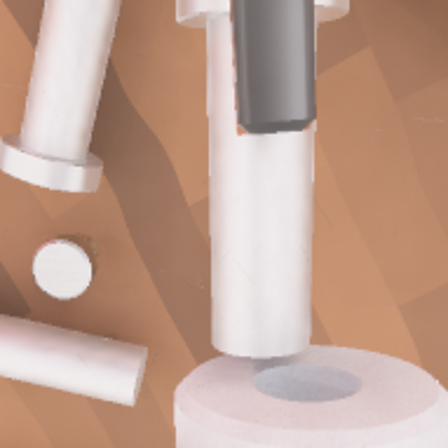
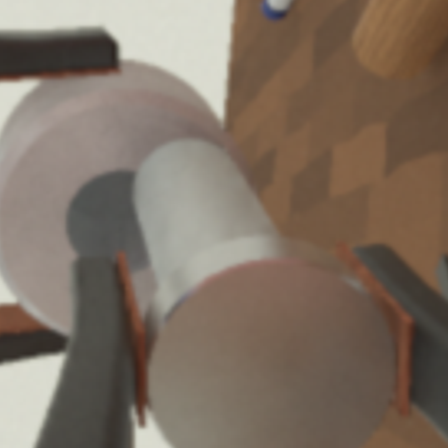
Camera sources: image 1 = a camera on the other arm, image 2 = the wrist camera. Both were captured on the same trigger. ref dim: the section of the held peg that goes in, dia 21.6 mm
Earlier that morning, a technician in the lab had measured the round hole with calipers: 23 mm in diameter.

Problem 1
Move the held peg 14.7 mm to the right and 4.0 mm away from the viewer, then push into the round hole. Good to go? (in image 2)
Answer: No. That move goes the wrong way. Move the held peg 14.7 mm to the left and 4.0 mm away from the viewer. Then guide it straight in.
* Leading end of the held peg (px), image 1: (260, 342)
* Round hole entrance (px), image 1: (306, 382)
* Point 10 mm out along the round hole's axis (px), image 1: (307, 336)
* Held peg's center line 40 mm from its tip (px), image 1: (261, 157)
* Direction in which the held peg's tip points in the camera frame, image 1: [0.04, 0.95, 0.31]
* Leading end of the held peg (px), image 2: (187, 191)
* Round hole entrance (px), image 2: (121, 222)
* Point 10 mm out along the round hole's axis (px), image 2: (125, 241)
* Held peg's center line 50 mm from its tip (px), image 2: (235, 297)
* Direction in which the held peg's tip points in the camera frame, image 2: [-0.01, -0.27, 0.96]
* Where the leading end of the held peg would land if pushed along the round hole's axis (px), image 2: (183, 183)
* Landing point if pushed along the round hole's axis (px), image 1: (260, 364)
